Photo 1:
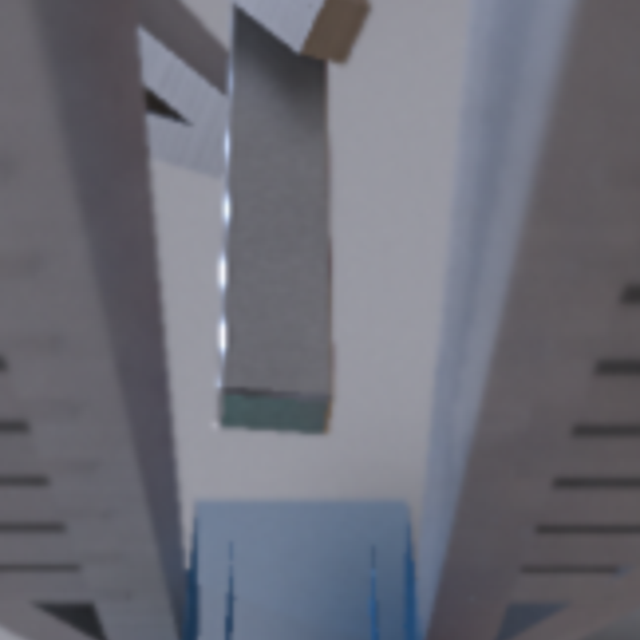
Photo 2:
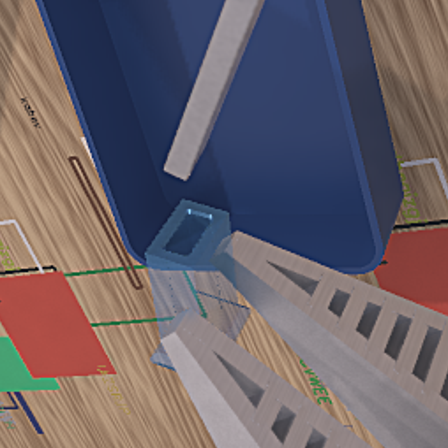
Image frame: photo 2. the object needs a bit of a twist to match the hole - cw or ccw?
cw

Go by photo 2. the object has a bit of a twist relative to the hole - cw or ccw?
ccw

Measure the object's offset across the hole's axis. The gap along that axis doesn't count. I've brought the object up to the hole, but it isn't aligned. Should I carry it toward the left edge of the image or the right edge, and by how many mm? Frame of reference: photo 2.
The left edge, 1.0 mm

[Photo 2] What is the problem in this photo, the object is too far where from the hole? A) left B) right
B

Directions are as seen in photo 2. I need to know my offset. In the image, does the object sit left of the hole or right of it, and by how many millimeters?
Right of it, 1.0 mm

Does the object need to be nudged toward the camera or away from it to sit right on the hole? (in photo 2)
Away from it

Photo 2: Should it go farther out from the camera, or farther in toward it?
Farther out from the camera, 2.7 mm.

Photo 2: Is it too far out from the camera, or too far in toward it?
Too far in toward the camera, 2.7 mm.

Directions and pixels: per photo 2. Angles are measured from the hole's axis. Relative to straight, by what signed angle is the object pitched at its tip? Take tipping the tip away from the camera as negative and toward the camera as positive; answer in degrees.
-13°

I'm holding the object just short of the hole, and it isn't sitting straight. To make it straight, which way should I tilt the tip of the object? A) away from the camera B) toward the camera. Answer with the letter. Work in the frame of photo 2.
B

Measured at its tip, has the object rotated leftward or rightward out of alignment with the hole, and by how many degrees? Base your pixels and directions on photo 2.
Leftward, 18°

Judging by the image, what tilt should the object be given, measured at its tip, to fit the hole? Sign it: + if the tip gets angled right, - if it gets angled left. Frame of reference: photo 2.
18°

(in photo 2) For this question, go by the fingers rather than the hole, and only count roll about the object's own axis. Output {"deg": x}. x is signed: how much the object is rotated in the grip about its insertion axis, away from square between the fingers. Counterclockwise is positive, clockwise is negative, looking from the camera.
{"deg": -20}
